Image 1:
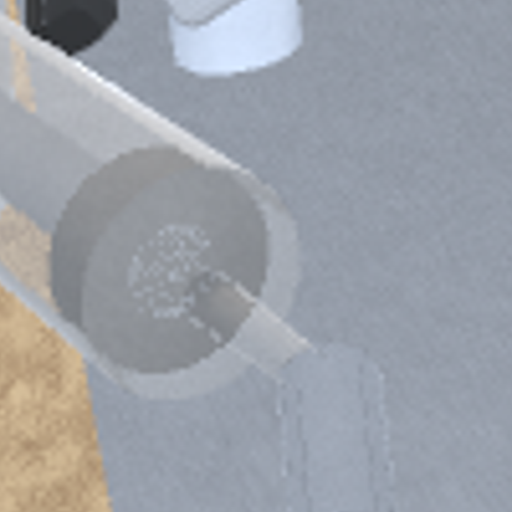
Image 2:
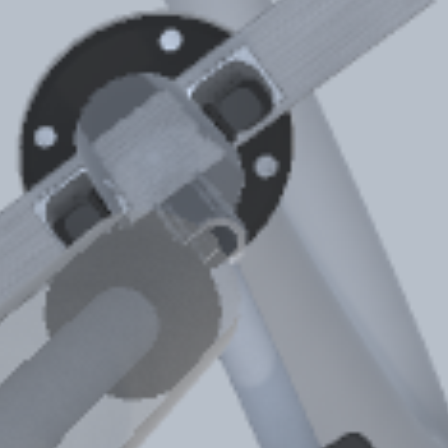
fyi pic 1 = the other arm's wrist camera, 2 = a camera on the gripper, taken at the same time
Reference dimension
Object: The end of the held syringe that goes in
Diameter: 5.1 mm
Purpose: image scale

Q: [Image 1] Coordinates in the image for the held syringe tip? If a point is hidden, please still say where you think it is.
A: (307, 372)

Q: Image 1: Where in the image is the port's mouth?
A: (328, 375)

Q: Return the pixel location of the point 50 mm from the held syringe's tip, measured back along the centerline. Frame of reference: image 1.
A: (64, 190)

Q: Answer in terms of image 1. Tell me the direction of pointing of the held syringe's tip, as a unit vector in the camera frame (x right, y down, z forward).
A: [0.42, 0.48, -0.77]

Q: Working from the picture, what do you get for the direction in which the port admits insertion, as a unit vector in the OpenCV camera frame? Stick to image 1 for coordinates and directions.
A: [0.00, 0.81, -0.58]

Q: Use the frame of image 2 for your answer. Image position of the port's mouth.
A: (217, 244)

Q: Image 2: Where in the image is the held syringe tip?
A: (204, 244)

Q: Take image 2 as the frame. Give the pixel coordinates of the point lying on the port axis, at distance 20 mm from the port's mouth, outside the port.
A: (258, 300)

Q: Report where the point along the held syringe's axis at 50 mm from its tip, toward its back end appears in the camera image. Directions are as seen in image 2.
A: (65, 378)

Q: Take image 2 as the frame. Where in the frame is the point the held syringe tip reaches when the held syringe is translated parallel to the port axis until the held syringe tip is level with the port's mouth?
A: (198, 236)

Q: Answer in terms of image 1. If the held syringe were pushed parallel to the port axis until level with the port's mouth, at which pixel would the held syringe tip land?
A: (309, 398)

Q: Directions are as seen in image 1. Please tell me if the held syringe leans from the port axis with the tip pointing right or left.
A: Right

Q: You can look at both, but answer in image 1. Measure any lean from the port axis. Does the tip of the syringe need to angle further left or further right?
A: Further left

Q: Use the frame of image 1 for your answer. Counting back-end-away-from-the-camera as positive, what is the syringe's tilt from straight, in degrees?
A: 18 degrees

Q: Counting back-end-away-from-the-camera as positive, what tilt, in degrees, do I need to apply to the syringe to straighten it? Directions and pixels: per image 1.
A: -18 degrees

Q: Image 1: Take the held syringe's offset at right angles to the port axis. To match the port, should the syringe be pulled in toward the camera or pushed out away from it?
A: Pulled in

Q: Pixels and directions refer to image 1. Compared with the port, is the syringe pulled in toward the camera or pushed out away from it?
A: Pushed out

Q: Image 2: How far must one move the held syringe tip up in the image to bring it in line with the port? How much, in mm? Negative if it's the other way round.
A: -1.2

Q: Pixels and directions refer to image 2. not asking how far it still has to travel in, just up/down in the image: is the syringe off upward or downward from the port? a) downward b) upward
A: b
